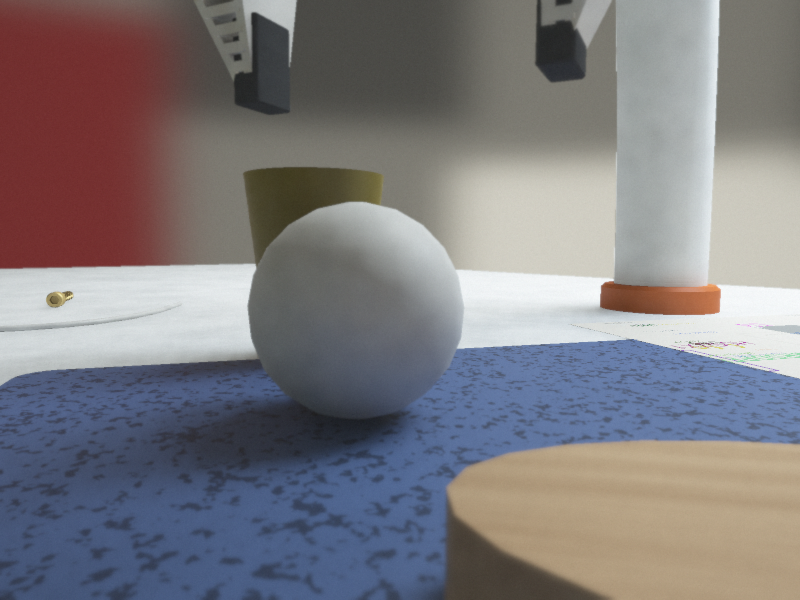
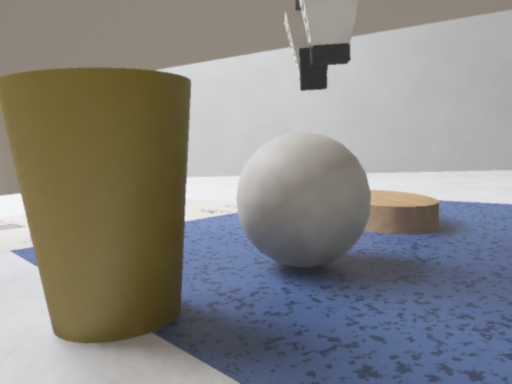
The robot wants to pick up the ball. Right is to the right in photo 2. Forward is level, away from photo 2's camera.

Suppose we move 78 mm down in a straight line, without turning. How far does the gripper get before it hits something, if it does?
About 36 mm
